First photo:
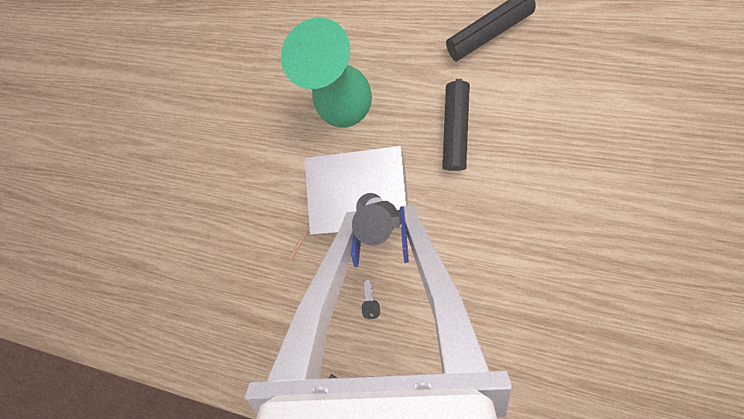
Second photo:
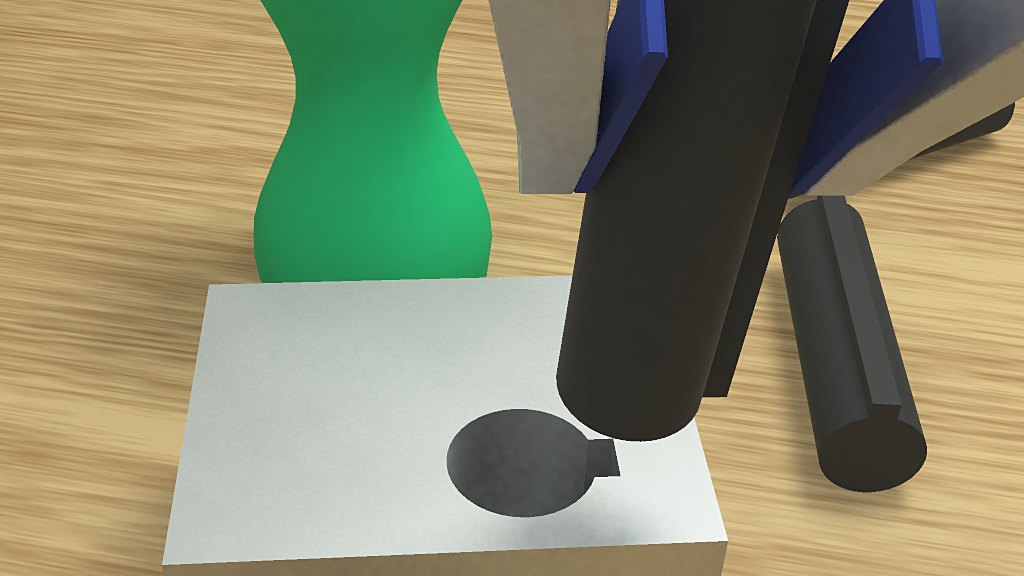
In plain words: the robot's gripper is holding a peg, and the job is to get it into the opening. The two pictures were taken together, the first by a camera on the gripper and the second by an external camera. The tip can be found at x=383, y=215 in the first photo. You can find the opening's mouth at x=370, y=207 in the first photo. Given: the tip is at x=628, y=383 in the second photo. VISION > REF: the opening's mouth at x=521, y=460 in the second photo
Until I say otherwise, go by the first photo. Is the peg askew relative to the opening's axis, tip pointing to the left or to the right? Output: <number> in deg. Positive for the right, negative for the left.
-3

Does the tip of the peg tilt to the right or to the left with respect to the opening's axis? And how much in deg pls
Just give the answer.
left, 3°

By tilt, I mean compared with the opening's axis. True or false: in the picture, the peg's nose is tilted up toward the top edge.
True

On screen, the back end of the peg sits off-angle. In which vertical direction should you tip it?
Up

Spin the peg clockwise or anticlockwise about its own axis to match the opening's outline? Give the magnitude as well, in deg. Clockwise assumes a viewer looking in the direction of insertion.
clockwise, 1°

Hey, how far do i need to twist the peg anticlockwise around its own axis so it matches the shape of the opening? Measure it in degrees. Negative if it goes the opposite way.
-1

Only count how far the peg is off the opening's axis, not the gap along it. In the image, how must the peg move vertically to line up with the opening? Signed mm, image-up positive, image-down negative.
+8.1 mm
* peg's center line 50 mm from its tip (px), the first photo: x=377, y=220
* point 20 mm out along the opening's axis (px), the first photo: x=365, y=205
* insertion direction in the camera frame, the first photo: [0.17, 0.04, 0.98]
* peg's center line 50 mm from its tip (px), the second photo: x=688, y=120
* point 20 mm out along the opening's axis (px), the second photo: x=525, y=371
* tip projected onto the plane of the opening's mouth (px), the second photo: x=615, y=498
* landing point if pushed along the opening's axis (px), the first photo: x=387, y=216
